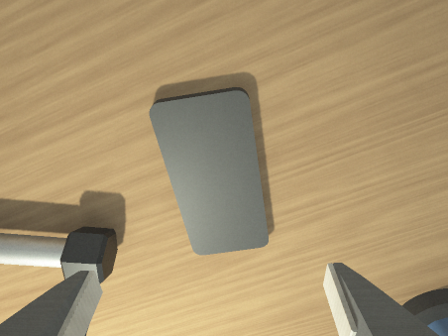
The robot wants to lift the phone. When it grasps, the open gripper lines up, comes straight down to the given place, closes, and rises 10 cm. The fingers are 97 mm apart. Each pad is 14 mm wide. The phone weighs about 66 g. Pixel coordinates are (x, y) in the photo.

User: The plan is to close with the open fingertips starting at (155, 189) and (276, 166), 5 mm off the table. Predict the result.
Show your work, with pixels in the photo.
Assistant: Way in: clear.
The fingers overlap it by 4 mm from their tips.
Width at the pads: 68 mm
Once gripped, the pads press on it head-on.
Weight: about 66 g
Center of mass: (217, 183), 5 mm horizontally from the middle of where it's gripped
The pads can hold that.
Answer: It's held firmly, and lifts cleanly.
